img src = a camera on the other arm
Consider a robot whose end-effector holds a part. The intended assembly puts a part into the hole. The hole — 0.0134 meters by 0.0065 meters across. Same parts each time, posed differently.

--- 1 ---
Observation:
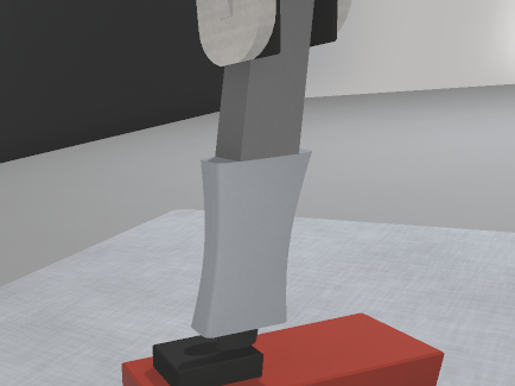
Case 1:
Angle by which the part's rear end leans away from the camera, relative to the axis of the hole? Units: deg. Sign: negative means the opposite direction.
0
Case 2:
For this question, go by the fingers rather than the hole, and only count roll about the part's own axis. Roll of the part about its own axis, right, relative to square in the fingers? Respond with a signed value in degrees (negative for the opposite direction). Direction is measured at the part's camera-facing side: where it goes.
-13
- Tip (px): (236, 344)
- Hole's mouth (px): (206, 348)

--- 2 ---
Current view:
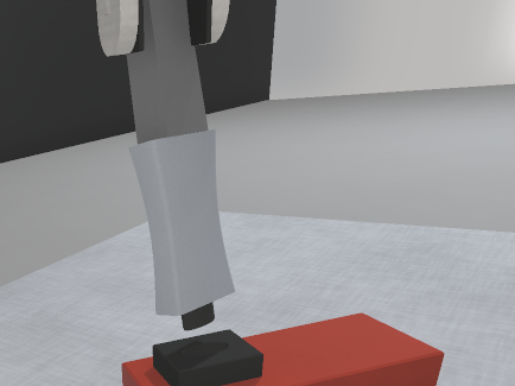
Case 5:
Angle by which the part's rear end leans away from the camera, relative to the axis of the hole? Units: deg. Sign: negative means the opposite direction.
9
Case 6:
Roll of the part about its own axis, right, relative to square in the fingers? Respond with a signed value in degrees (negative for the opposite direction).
25
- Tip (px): (199, 324)
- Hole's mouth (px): (206, 348)

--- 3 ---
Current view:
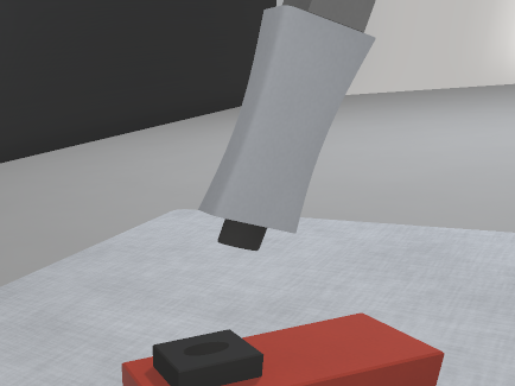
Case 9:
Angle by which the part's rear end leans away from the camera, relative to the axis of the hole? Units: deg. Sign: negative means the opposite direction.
10
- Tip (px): (237, 246)
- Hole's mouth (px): (206, 348)

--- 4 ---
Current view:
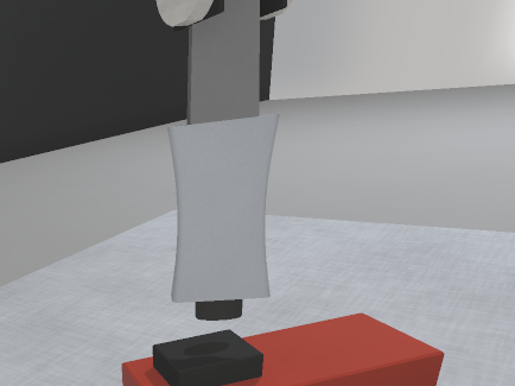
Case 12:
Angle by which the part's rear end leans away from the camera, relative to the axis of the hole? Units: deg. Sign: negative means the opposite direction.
4
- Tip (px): (218, 317)
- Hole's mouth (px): (206, 348)

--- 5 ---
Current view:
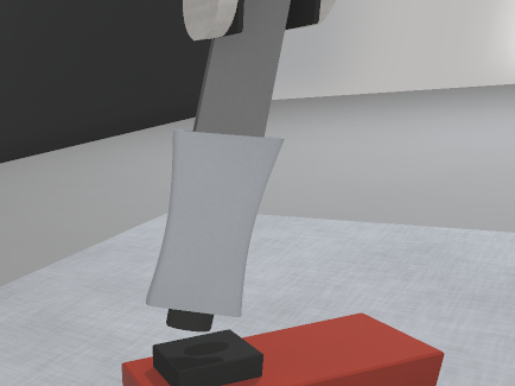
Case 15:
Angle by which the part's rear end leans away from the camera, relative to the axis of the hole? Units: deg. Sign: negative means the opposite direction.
4
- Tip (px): (188, 327)
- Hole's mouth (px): (206, 348)

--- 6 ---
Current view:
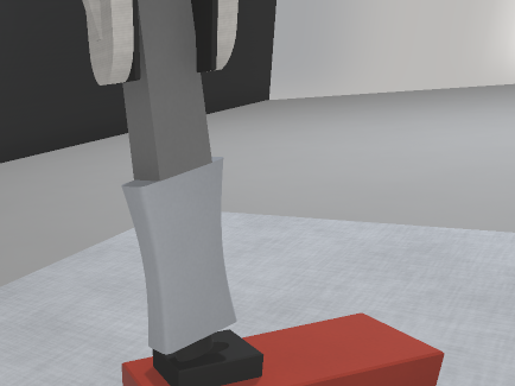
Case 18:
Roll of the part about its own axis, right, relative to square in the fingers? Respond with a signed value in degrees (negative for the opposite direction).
14
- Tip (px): (195, 352)
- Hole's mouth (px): (206, 348)

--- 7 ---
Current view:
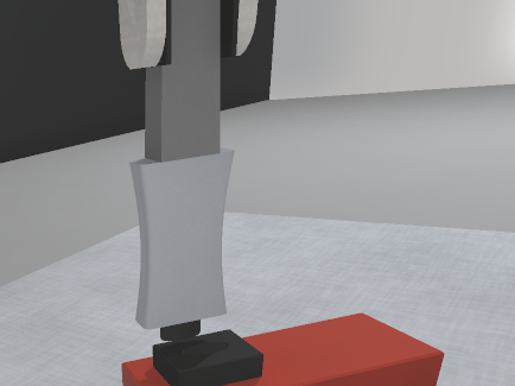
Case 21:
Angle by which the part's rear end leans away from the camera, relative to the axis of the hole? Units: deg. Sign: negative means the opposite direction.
0
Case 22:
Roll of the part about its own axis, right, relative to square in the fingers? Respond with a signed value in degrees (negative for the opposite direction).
0
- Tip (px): (180, 336)
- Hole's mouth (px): (206, 348)

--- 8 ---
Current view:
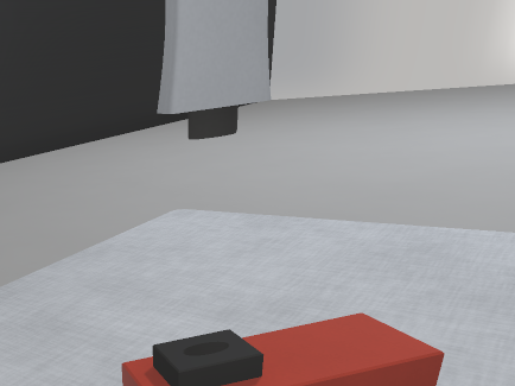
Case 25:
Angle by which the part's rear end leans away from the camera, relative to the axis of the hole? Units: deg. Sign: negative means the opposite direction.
0
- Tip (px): (212, 136)
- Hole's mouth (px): (206, 348)
